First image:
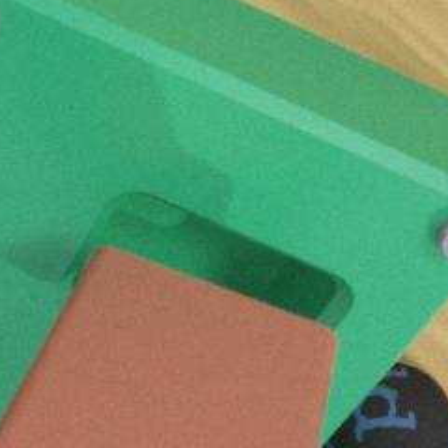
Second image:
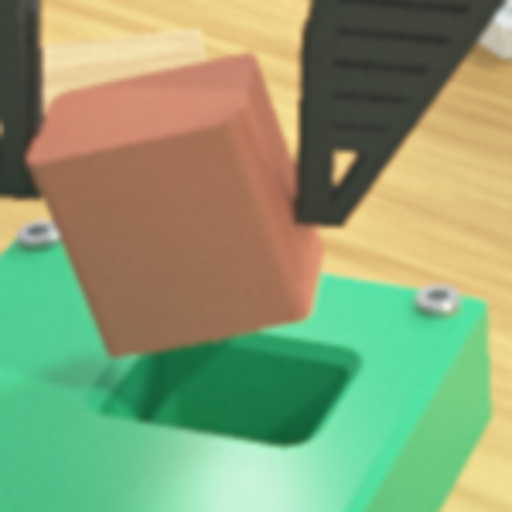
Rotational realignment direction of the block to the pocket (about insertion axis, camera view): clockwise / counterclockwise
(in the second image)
clockwise
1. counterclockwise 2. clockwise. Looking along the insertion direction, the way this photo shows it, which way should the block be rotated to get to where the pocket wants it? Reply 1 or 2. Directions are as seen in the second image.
2
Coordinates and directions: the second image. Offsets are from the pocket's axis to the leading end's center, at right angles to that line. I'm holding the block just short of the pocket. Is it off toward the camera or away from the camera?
It's off away from the camera.
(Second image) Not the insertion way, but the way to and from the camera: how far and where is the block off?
3.2 mm too far from the camera
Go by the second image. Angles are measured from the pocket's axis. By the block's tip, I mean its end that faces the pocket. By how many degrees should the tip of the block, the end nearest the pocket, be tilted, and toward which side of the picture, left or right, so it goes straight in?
13° to the left
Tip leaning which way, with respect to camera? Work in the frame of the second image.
Toward the camera.
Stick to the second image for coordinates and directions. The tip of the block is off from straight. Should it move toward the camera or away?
away
